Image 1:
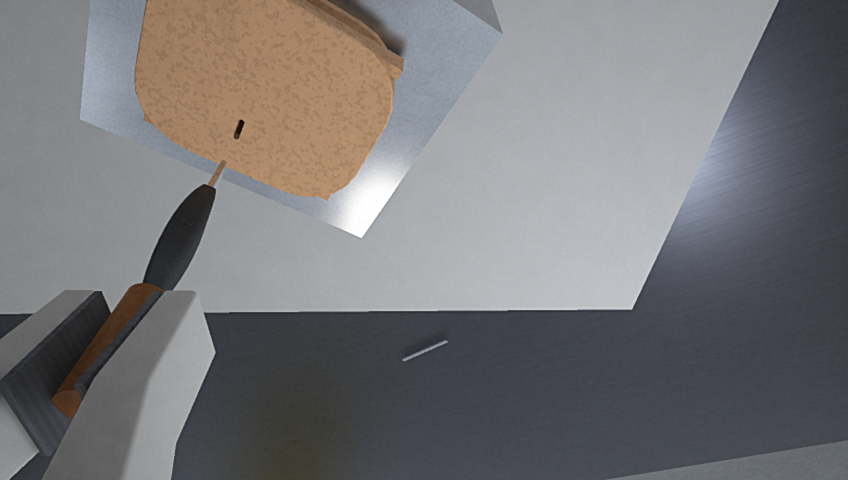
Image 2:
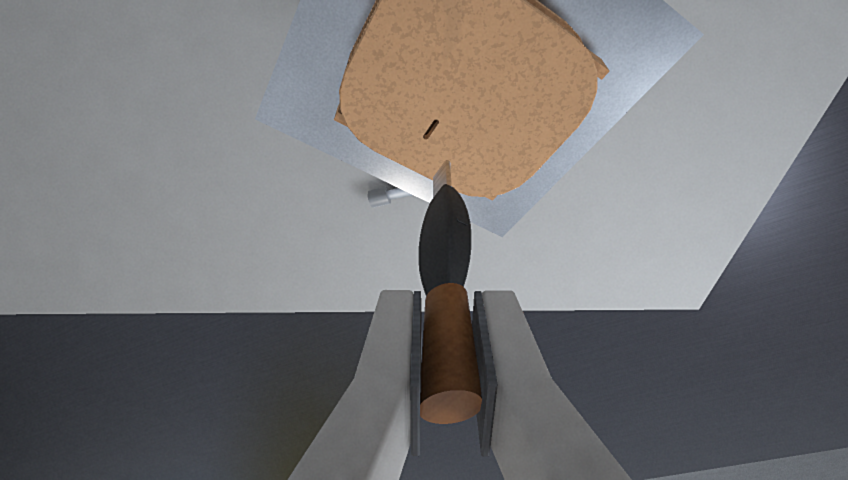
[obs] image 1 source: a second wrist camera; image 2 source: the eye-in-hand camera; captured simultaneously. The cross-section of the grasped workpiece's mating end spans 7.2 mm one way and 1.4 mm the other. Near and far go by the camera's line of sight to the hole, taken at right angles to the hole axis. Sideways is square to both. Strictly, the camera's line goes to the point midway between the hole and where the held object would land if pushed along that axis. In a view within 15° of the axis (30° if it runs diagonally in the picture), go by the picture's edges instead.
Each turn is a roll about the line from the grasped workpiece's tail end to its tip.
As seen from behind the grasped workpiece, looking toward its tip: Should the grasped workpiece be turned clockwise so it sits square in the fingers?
No
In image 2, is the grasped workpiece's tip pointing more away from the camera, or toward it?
Away
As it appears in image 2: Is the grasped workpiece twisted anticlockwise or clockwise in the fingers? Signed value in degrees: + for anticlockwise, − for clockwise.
-30
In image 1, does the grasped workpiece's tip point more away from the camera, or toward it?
Away
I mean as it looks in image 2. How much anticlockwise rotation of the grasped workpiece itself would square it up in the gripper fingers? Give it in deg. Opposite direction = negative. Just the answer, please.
+30
